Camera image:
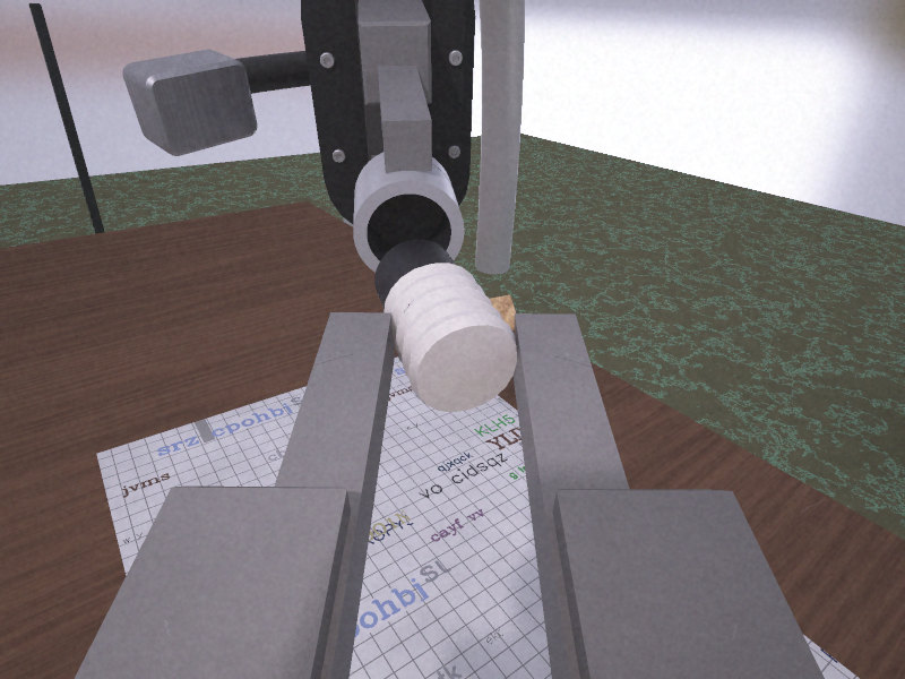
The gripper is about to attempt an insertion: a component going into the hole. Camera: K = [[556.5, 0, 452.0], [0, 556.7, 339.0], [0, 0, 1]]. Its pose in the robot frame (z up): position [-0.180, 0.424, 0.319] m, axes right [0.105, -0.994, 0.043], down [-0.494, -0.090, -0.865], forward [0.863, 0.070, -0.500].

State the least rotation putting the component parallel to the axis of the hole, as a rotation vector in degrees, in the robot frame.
[1, 0, -12]
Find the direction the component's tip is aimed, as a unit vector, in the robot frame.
[0.90, 0.43, 0.10]
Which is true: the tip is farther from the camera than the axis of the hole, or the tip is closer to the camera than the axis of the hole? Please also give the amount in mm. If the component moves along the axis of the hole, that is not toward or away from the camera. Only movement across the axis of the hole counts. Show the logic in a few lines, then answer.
Tip at (413, 274), hole at (409, 234)
Gap along the axis ≈ 10.5 mm
Pushed straight in, it lands at (410, 253)
Its miss has a component of 19.0 px farther from the camera
Scale that way ≈ 3.71 px/mm
Offset = 19.0 / 3.71 = 5.1 mm
So: 5.1 mm farther
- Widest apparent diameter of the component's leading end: 77 px
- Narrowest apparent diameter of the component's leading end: 64 px
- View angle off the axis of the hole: 26°
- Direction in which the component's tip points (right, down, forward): [-0.33, -0.57, 0.75]
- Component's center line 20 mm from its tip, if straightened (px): (420, 323)
